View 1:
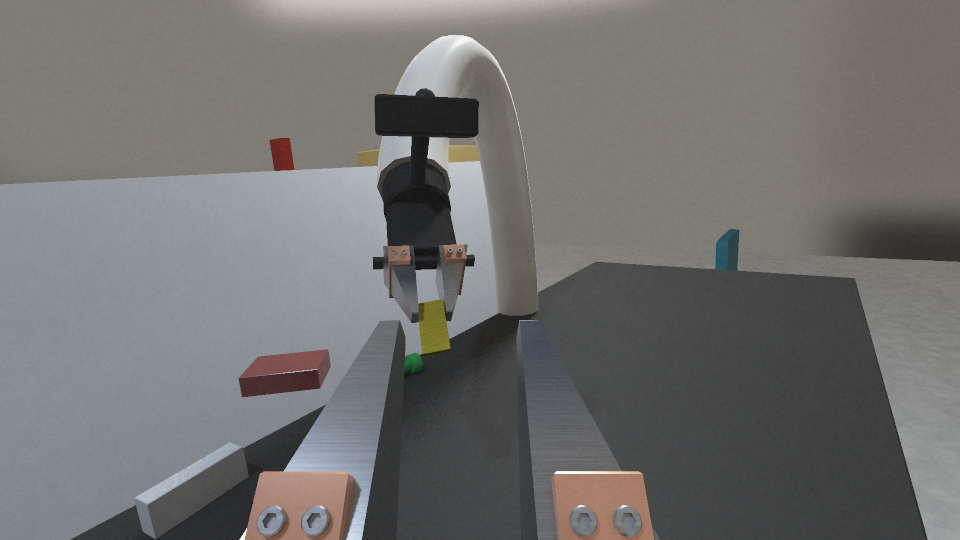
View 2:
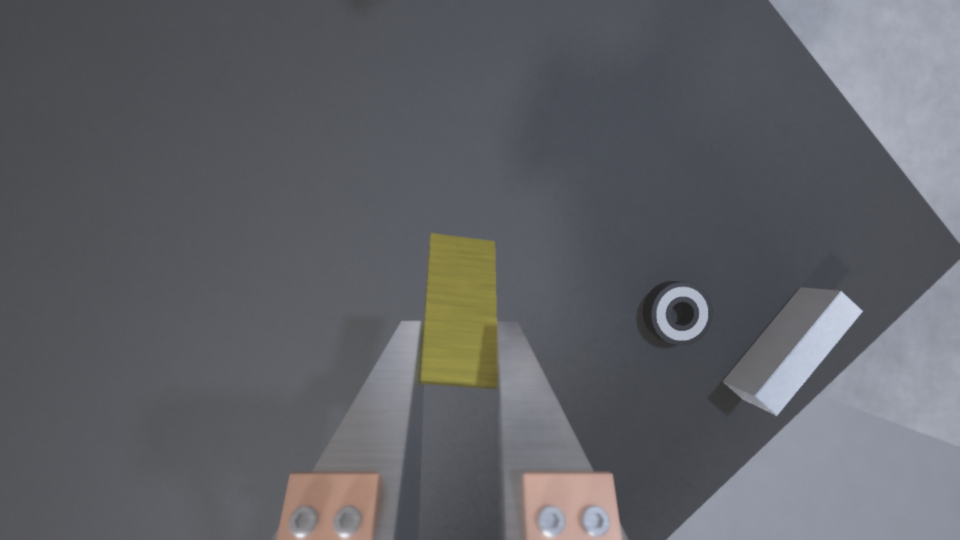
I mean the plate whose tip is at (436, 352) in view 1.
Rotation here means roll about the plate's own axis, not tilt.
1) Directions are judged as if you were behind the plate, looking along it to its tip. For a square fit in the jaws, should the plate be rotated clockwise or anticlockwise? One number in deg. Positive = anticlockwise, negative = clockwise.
12.4

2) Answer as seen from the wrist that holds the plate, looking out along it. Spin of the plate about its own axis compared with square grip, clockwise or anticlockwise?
clockwise

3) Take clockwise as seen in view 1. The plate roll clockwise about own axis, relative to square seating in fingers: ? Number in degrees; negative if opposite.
-12.4
